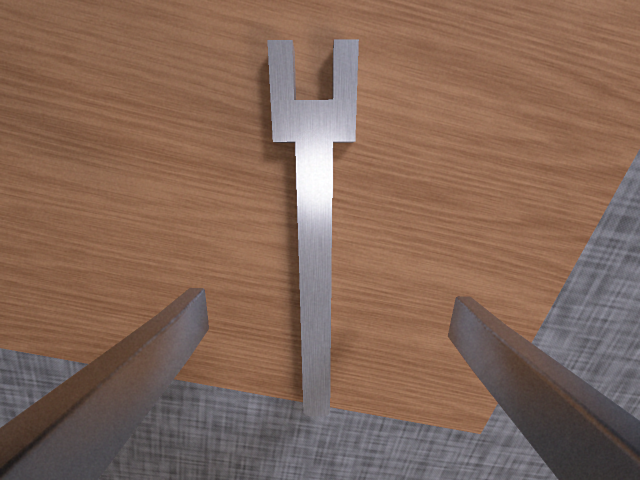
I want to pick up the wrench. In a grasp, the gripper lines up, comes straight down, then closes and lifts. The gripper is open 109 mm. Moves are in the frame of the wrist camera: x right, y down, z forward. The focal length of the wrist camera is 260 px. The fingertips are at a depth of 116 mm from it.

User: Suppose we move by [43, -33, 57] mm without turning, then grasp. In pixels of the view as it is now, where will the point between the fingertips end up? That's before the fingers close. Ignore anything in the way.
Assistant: [391, 239]

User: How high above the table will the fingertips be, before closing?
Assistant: 2 mm

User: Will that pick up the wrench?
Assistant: No

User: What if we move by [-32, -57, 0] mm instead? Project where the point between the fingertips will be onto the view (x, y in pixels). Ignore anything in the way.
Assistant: [257, 186]
